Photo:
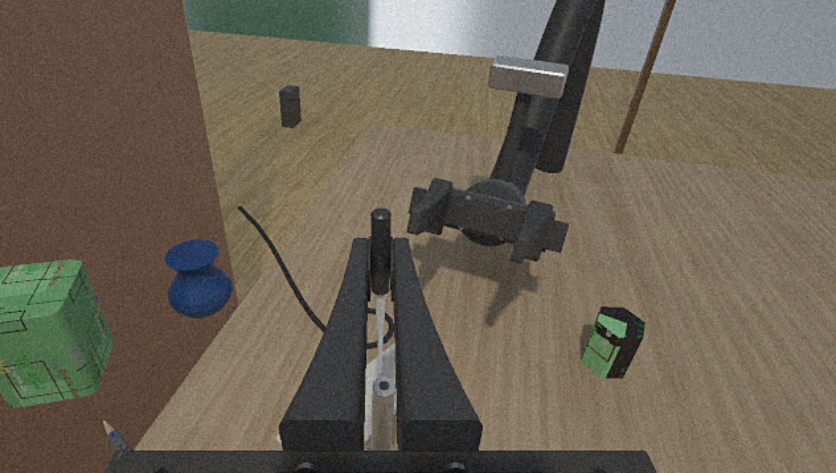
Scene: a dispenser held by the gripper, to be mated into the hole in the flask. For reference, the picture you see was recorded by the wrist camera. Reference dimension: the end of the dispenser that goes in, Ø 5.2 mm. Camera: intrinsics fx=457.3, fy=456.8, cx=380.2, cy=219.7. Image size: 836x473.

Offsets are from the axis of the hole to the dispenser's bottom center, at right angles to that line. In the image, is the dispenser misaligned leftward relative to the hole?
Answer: Yes
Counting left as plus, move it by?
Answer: -2.5 mm
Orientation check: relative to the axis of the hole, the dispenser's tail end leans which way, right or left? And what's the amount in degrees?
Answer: Left, 1.6 deg
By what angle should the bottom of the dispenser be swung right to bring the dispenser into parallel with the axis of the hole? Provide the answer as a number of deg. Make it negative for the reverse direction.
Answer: -1.6
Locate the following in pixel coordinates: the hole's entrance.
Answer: [384, 385]
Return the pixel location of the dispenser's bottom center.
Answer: [379, 371]
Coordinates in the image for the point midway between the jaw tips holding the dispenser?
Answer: [380, 251]
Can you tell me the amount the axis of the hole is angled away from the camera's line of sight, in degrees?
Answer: 37.0 deg
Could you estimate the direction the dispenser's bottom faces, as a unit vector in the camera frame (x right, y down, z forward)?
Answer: [0.00, 0.84, 0.55]
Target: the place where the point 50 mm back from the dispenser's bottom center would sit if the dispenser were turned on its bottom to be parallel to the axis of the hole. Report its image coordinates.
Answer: [383, 297]
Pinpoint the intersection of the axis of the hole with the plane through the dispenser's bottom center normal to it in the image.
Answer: [384, 374]
